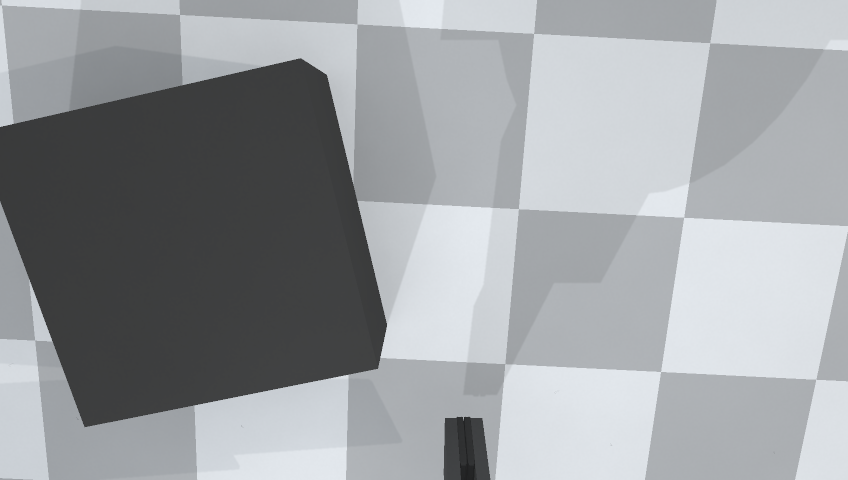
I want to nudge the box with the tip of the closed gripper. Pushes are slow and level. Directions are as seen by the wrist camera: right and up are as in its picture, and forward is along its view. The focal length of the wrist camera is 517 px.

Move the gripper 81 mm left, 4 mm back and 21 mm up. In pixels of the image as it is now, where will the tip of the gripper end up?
(165, 372)

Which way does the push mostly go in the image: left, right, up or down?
left

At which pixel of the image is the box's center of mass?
(211, 243)

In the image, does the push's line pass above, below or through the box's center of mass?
Below it

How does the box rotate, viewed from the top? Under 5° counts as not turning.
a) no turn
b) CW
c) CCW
b
